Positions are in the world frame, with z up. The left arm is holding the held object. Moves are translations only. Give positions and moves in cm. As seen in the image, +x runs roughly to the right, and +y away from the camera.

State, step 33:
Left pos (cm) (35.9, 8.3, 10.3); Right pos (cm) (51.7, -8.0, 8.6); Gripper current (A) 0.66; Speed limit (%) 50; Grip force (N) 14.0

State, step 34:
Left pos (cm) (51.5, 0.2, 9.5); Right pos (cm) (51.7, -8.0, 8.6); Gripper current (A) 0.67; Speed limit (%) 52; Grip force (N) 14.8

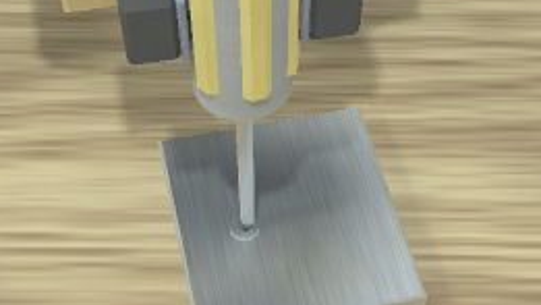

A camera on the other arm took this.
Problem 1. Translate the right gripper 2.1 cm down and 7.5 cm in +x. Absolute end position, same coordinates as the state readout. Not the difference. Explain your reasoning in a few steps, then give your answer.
Now at (51.7, -8.0, 8.6)
Move by (7.5, 0.0, -2.1)
x: 51.7 + 7.5 = 59.2
y: -8.0 + 0.0 = -8.0
z: 8.6 - 2.1 = 6.5
Final answer: (59.2, -8.0, 6.5)
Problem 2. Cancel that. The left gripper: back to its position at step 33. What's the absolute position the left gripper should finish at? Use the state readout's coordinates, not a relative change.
(35.9, 8.3, 10.3)
